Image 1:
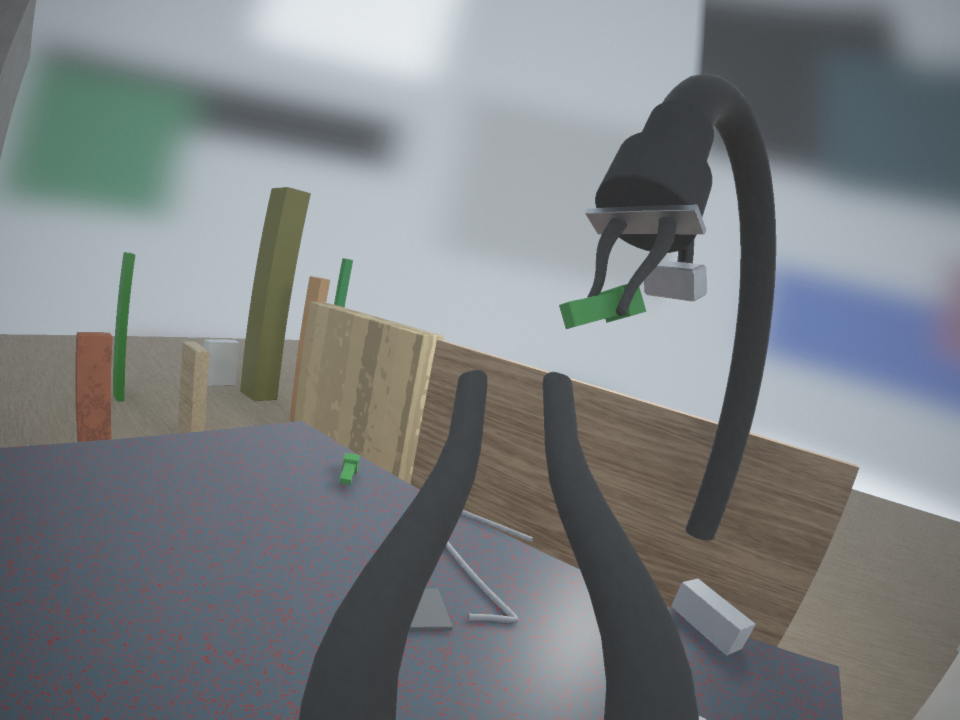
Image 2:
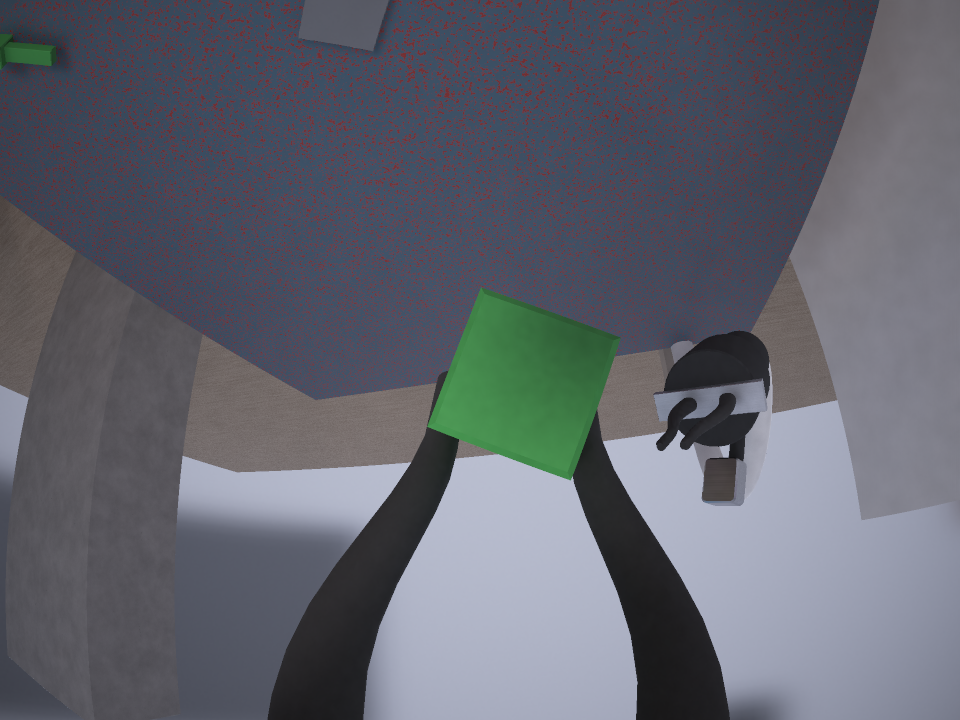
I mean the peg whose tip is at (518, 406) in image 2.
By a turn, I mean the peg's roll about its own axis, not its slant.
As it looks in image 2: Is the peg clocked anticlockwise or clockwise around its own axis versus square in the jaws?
Clockwise
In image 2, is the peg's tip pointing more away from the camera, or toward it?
Away
